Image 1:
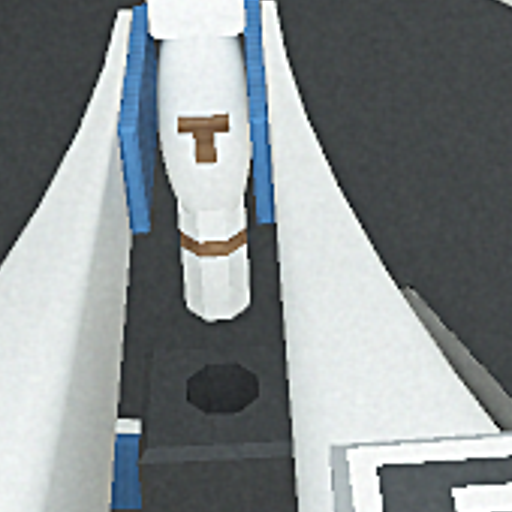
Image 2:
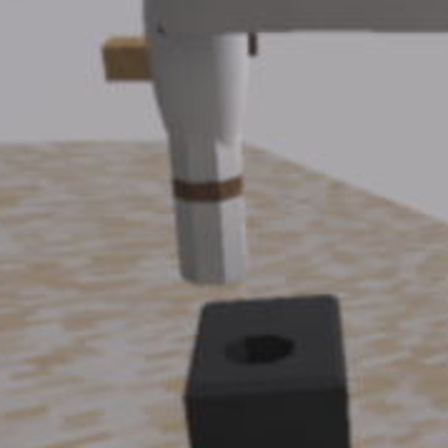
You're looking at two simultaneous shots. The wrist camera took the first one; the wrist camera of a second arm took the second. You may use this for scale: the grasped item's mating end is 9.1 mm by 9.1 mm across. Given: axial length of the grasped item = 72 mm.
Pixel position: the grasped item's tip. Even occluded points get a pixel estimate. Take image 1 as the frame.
(218, 300)
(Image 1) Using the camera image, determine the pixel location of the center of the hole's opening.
(222, 388)
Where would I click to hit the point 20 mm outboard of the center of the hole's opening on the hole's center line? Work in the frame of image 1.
(214, 274)
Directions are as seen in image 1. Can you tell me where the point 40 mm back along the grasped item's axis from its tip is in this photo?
(201, 59)
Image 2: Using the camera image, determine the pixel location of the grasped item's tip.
(214, 275)
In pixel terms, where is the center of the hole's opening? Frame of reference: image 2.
(258, 349)
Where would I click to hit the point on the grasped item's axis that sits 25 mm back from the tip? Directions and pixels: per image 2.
(200, 87)
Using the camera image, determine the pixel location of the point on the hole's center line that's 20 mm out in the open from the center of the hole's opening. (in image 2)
(246, 212)
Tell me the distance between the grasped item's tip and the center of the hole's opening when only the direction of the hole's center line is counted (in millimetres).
11.5 mm
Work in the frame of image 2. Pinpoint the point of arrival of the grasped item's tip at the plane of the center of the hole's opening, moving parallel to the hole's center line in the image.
(222, 351)
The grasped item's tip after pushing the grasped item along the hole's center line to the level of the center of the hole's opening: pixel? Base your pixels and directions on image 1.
(222, 363)
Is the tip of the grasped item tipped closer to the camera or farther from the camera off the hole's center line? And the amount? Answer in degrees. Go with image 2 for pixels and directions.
0 degrees
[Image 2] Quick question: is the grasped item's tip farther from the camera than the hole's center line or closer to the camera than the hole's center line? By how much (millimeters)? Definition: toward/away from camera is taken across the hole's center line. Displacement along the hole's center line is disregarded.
farther, 0.5 mm
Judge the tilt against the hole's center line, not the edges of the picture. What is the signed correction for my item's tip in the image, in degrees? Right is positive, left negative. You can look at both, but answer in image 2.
2°
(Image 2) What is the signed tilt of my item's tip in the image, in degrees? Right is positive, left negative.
-2°
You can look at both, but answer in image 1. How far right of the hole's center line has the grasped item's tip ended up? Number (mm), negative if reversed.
0.3
